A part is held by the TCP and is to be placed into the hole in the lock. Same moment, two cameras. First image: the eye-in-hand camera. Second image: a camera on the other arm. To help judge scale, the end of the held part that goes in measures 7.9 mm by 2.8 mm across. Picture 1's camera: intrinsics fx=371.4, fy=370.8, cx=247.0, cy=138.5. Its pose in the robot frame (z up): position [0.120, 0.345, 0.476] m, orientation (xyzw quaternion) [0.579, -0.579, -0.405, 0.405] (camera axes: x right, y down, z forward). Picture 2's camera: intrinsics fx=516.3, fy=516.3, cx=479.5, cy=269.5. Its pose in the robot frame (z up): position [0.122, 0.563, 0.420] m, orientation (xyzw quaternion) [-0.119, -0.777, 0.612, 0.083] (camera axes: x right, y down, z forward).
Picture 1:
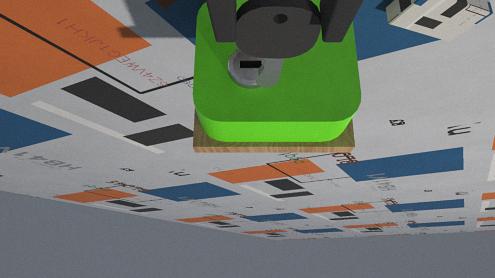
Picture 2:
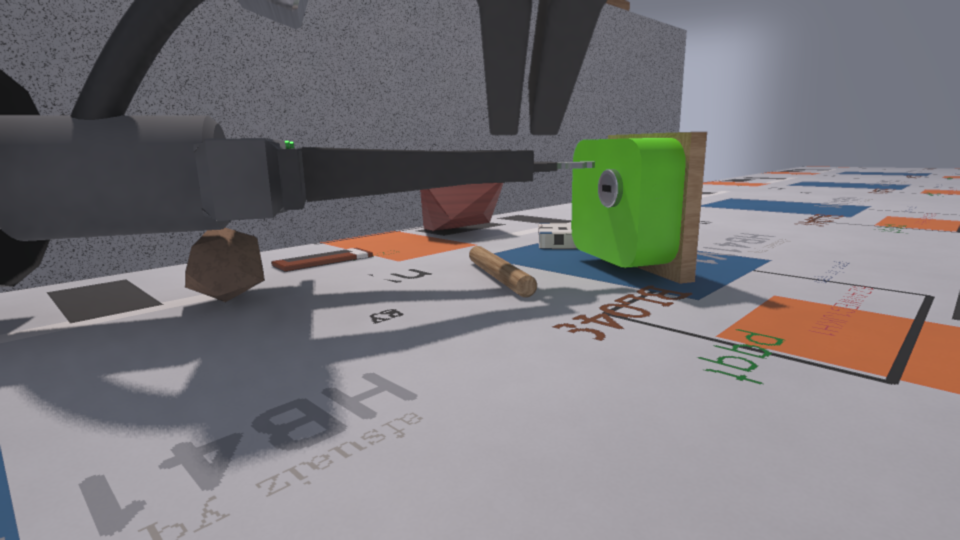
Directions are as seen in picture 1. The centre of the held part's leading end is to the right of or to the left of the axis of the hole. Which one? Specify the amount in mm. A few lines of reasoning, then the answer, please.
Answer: Leading end at (265, 84), hole at (250, 64)
Gap along the axis ≈ 4.2 mm
Pushed straight in, it lands at (265, 89)
Its miss has a component of 15.9 px right
Scale that way ≈ 2.61 px/mm
Offset = 15.9 / 2.61 = 6.1 mm
So: Right, 6.1 mm
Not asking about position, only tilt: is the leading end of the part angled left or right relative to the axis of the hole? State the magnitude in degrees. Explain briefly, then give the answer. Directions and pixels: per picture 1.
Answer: Leading end at (265, 84)
30 mm back along its center line: (275, 34)
If it were straight, that would be at (270, 35)
The difference has a component of 5.1 px right
At about 3.43 px/mm, that's 5.1 / 3.43 = 1.5 mm
Its back end leans asin(1.5 / 30) = 3° that way, so its leading end points left
So: Left, 3°
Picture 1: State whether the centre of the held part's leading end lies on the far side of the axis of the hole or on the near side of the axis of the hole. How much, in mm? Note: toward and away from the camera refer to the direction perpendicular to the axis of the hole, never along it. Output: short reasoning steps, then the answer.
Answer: Picture 1: leading end at (265, 84), hole at (250, 64)
Picture 2: leading end at (594, 164), hole at (606, 188)
Let g be the gap along the axis, d the offset away from picture 1's camera, and s the offset to the right in picture 1
s ≈ 6.1 mm
In picture 1 it looks -7.2 mm out along the axis: 0.52 g + 0.85 d - 0.03 s = -7.2
In picture 2 it looks 5.8 mm out along the axis: 0.86 g + 0.08 d + 0.5 s = 5.8
Solving: g = 4.2 mm, d = -10.8 mm
So: Near side, 10.8 mm
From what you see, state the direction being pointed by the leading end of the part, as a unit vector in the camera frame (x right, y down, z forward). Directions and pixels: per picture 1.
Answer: [-0.05, 0.35, 0.94]
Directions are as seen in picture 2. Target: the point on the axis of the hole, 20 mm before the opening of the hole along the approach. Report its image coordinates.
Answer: (568, 190)
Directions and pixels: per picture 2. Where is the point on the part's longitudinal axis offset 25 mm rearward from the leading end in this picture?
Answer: (544, 166)
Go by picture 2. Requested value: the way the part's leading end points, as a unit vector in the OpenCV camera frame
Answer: [0.97, -0.08, 0.23]
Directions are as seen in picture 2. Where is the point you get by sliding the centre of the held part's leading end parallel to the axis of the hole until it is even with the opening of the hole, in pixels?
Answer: (601, 164)
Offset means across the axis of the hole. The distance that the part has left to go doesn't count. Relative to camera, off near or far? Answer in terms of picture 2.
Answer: Far
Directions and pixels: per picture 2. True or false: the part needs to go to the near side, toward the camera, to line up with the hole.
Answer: True
